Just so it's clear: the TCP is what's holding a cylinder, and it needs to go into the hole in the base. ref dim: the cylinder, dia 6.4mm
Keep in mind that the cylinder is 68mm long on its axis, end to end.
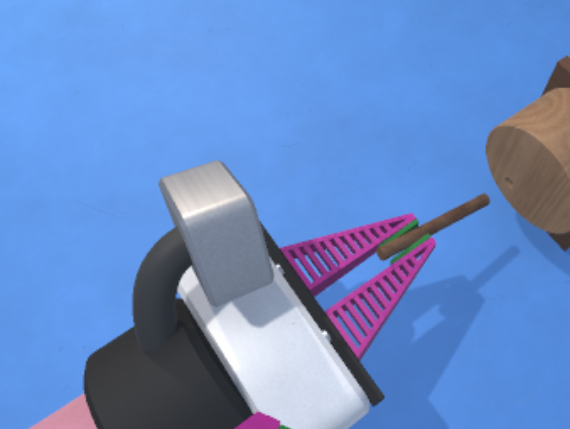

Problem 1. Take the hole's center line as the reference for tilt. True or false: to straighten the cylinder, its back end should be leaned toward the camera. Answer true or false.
false
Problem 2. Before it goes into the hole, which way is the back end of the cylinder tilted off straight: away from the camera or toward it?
The back end is tilted 16° toward the camera.
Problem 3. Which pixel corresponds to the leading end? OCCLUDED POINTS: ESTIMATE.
(485, 199)
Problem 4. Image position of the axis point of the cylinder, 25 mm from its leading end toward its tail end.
(450, 217)
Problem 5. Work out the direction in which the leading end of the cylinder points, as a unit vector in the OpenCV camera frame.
[0.77, -0.38, 0.51]
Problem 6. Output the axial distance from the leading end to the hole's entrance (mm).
16.3
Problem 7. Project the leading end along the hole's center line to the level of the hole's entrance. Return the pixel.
(509, 182)
